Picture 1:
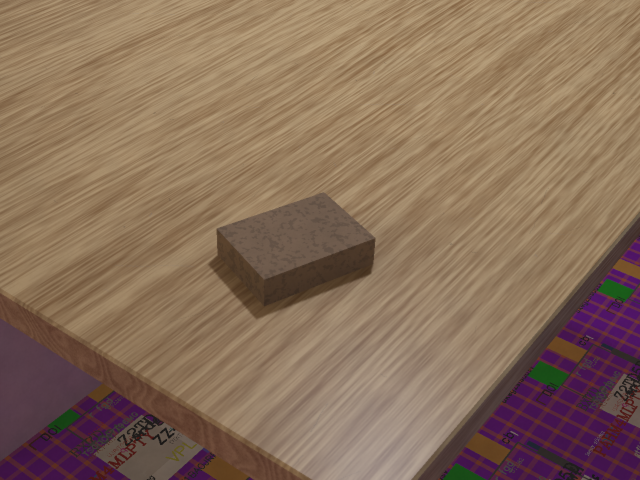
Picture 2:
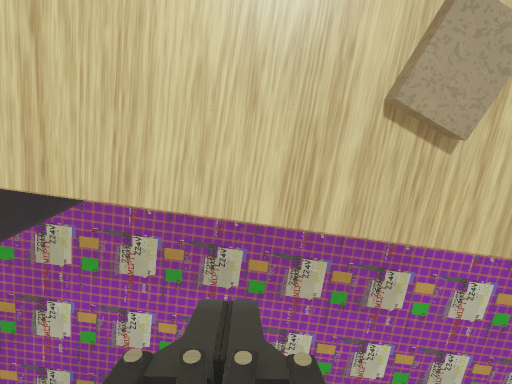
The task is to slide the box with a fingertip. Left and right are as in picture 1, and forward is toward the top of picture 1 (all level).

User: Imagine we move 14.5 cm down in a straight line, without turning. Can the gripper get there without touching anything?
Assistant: Yes
